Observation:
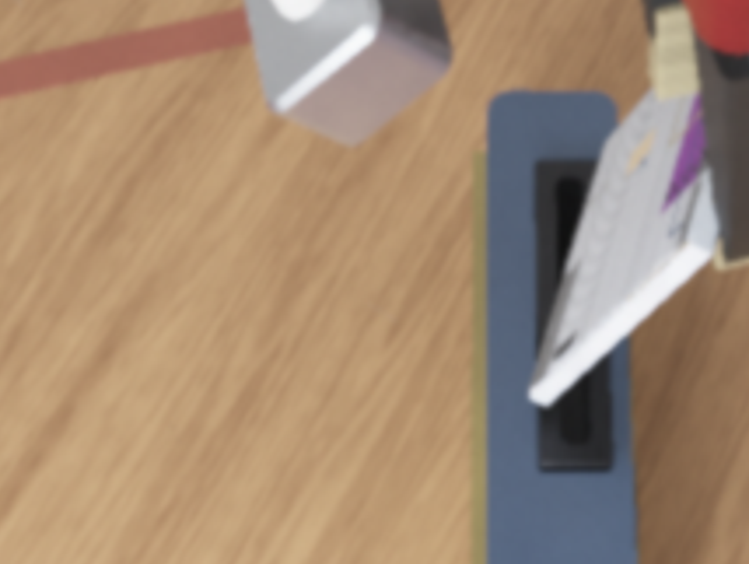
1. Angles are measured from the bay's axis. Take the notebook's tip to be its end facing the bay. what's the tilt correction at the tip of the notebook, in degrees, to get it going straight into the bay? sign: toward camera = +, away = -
+6°

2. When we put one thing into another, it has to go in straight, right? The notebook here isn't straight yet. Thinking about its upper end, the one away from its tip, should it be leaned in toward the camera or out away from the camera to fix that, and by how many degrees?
Out away from the camera, 6 degrees.

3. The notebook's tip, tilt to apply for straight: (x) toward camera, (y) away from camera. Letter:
x

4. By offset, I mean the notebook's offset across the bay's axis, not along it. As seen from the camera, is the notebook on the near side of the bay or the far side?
far

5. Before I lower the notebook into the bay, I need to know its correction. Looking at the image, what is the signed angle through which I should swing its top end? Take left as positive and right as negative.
19°

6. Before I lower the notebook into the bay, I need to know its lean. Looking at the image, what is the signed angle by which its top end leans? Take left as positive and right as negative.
-19°

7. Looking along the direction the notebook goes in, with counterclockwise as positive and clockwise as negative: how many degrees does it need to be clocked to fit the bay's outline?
16°

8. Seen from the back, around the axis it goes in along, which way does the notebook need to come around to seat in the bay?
Counterclockwise

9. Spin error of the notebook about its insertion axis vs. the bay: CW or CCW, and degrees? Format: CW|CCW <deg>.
CW 16

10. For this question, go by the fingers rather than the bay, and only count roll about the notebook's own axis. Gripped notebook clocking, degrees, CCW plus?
-26°

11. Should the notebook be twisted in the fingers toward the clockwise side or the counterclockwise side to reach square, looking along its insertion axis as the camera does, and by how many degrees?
the counterclockwise side, 26 degrees

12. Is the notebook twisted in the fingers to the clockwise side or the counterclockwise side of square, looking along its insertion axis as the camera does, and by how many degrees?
the clockwise side, 26 degrees
